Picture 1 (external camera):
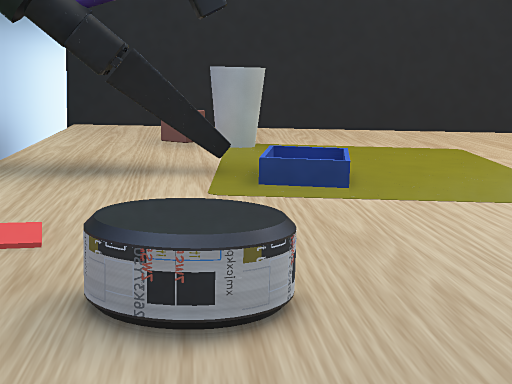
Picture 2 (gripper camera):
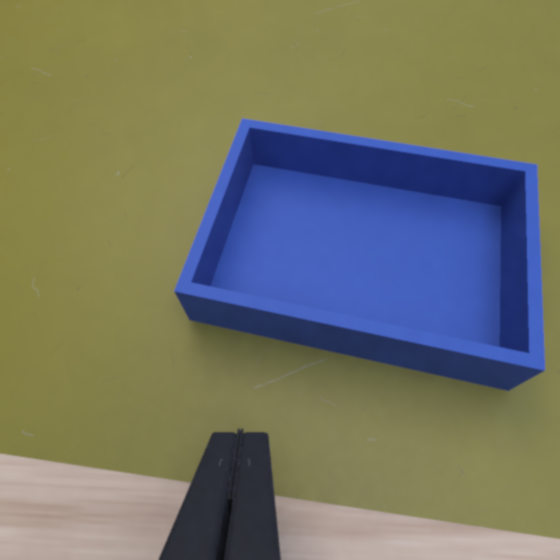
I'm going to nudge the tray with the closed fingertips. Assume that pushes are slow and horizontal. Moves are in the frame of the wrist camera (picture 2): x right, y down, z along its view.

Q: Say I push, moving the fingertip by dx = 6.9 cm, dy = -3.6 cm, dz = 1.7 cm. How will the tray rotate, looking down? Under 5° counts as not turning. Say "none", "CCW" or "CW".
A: CCW
